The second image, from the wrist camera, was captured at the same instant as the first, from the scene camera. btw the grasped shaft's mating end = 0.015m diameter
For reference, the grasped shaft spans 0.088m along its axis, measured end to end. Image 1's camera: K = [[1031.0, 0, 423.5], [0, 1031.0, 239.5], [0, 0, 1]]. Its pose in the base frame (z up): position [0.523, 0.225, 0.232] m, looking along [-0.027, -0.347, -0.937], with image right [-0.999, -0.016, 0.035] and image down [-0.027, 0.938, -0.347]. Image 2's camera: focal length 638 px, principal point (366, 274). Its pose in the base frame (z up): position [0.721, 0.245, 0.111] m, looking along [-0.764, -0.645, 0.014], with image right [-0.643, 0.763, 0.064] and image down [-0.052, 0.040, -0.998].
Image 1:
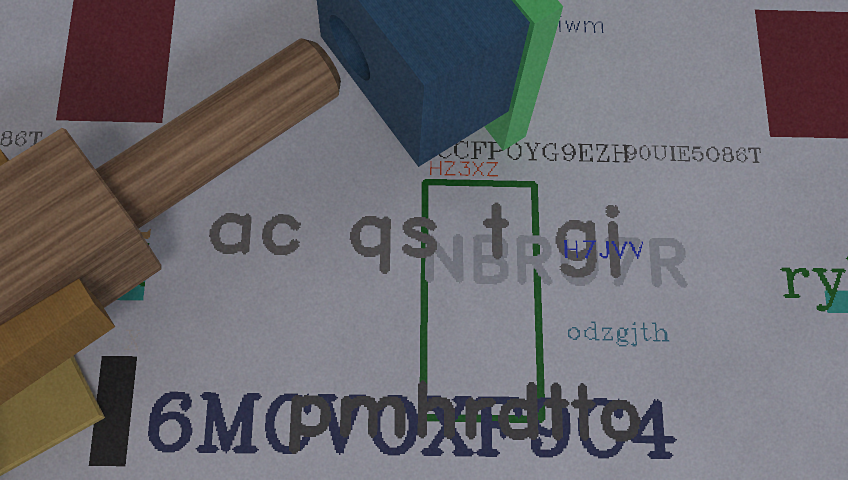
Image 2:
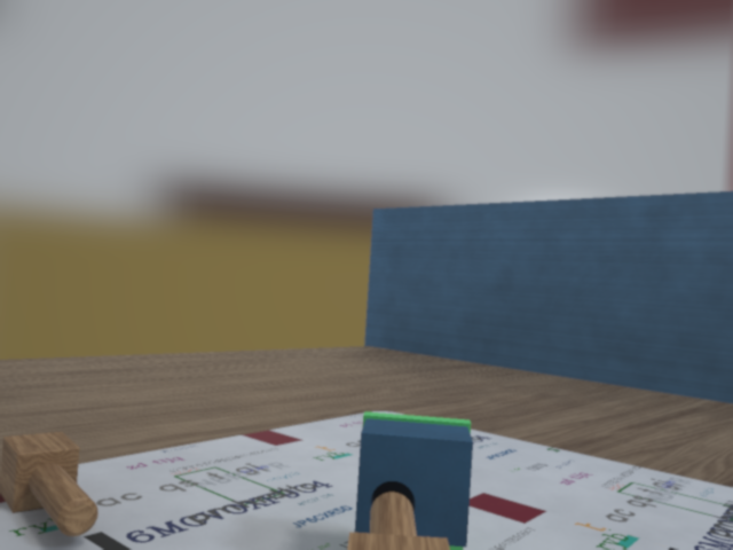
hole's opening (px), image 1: (349, 48)
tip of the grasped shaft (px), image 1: (325, 63)
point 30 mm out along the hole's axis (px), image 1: (232, 115)
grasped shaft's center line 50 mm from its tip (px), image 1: (131, 189)
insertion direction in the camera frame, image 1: [0.82, -0.52, 0.22]
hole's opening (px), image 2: (392, 503)
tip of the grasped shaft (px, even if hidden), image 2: (391, 511)
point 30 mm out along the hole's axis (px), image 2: (389, 535)
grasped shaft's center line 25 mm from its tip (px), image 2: (393, 540)
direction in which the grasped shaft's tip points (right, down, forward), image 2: [0.02, 0.01, 1.00]
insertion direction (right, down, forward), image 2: [0.08, 0.02, 1.00]
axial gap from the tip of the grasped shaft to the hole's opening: 6 mm
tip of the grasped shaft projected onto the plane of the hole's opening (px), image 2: (392, 505)
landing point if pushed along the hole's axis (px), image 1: (349, 49)

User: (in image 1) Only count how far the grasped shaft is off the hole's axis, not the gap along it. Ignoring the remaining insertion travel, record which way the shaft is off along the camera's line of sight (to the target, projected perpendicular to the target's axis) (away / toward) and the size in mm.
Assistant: Away, 1 mm

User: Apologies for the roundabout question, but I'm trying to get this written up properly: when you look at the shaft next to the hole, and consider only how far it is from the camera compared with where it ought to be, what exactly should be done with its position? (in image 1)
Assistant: Move it closer to the camera

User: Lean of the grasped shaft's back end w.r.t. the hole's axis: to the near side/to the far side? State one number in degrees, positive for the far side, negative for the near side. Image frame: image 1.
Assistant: -1

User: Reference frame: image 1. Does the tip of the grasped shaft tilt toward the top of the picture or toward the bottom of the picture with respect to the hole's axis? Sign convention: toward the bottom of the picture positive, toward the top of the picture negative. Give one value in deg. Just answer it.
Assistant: -3

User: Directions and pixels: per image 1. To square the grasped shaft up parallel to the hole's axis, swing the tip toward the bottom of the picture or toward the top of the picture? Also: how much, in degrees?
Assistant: down, 3°

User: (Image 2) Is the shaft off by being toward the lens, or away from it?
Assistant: Away from the lens, 1 mm.

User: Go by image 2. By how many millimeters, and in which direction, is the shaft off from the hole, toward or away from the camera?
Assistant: 1 mm away from the camera
